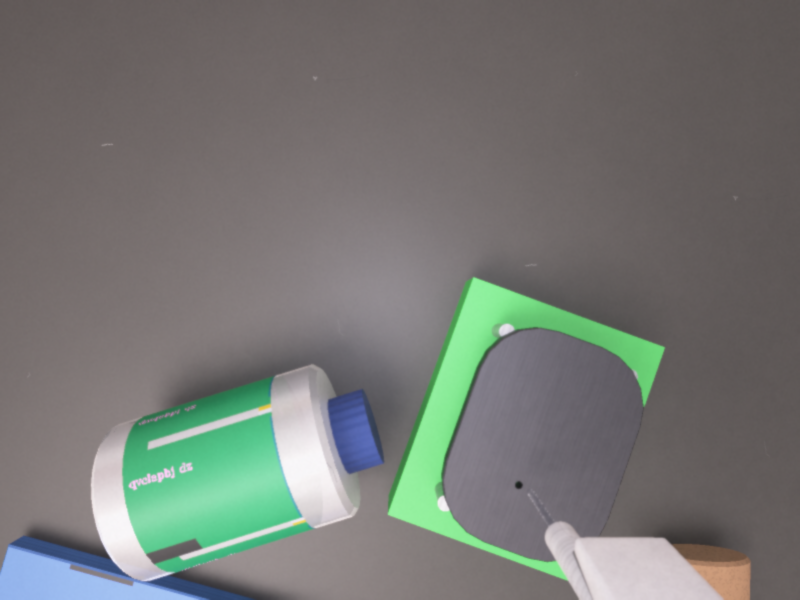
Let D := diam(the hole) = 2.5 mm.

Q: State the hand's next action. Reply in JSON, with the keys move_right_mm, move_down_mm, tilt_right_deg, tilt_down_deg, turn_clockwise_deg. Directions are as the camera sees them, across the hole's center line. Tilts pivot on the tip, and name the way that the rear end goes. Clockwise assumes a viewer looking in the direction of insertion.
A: {"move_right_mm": -1.2, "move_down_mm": 1.1, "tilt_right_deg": 0, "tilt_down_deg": -3, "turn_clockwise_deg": 0}
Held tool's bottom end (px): (528, 488)
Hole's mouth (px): (518, 485)
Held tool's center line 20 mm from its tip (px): (546, 515)
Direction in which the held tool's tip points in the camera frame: [0.00, -0.01, 1.00]
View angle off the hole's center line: 20°
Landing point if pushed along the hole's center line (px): (522, 481)
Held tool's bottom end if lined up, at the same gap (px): (524, 492)
